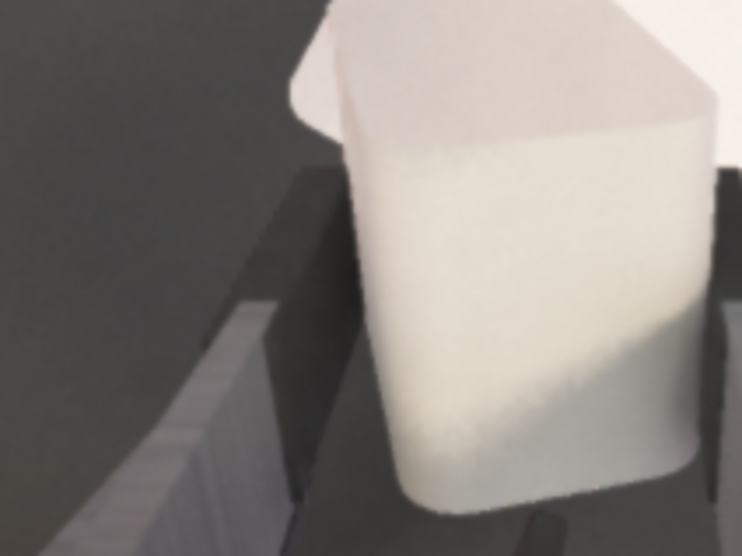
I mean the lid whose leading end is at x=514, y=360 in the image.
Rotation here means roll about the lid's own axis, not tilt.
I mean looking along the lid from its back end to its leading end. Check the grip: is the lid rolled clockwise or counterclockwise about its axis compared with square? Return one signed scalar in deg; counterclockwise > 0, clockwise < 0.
16
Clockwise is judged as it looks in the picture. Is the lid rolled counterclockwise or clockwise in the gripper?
Counterclockwise
